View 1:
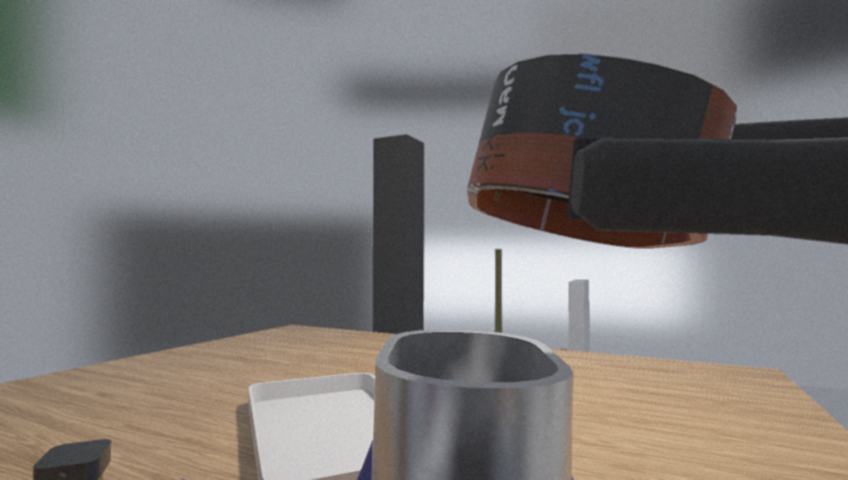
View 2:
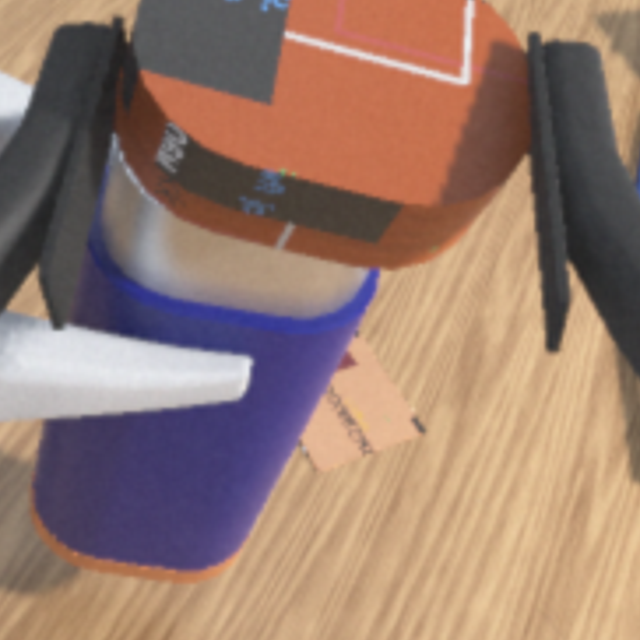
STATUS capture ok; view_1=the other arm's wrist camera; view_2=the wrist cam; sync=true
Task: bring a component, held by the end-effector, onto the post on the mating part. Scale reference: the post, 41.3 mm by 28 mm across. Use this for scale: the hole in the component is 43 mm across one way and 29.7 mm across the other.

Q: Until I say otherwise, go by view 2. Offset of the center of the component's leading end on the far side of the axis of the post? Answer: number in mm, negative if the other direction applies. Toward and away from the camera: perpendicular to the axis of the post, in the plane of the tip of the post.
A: -14.7

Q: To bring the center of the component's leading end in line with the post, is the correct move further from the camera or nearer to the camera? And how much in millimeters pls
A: Further, 14.7 mm

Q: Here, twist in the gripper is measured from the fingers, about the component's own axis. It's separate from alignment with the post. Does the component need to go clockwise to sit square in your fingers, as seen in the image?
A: No

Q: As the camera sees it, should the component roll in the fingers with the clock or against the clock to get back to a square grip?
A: against the clock

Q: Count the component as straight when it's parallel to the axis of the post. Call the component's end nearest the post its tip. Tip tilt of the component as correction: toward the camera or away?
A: As correction, the tip should be tilted 12.5° toward the camera.

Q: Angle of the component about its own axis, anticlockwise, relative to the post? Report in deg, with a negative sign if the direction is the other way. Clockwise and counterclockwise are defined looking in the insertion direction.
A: -4.2

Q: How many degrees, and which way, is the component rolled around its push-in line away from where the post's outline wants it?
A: 4.2° clockwise.

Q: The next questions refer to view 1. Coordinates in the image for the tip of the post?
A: (468, 351)

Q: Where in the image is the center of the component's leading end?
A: (566, 222)

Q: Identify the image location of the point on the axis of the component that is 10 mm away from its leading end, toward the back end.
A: (581, 163)

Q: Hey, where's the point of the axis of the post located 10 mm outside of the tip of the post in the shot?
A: (470, 289)

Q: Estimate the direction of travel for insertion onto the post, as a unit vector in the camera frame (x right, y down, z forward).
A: [-0.03, 1.00, -0.03]

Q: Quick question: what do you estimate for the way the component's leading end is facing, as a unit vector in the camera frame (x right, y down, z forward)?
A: [-0.25, 0.97, -0.02]

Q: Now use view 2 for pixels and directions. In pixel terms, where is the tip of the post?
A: (262, 158)

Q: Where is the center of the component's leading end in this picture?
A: (303, 133)

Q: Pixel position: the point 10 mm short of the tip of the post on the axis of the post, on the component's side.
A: (280, 109)

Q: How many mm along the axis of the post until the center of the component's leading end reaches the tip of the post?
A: 21.3 mm

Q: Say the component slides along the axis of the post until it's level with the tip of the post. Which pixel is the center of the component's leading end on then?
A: (262, 240)

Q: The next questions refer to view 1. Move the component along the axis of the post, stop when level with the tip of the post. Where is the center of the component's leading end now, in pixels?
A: (563, 354)

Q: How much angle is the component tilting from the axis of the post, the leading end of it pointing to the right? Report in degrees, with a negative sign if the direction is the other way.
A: -12.7

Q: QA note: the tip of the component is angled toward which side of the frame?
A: Left
